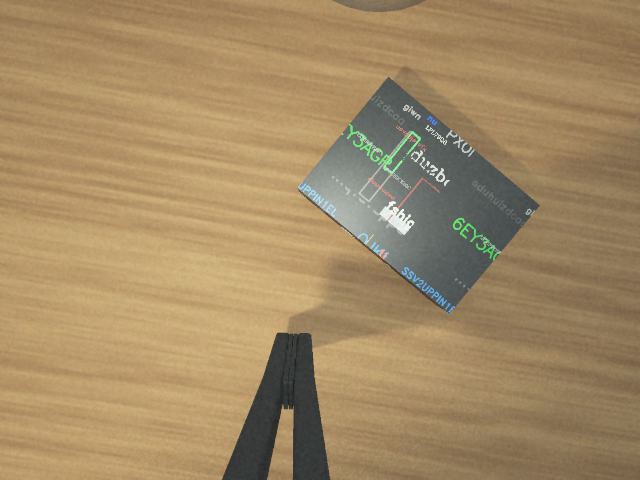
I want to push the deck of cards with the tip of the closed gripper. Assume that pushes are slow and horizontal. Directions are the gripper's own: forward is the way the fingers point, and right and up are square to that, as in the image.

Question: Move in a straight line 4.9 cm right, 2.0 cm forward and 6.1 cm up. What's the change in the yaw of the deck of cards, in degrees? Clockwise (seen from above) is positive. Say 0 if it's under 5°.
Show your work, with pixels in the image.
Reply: The push goes from (293, 345) to (391, 224).
In the image, it goes mostly up.
The center of mass is at (413, 198).
The push's line passes through the center of mass.
Pushing up, through the center of mass, slides it with almost no turn.
Answer: 0

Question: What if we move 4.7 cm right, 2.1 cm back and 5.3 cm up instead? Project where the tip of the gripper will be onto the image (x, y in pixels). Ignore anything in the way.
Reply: (406, 272)
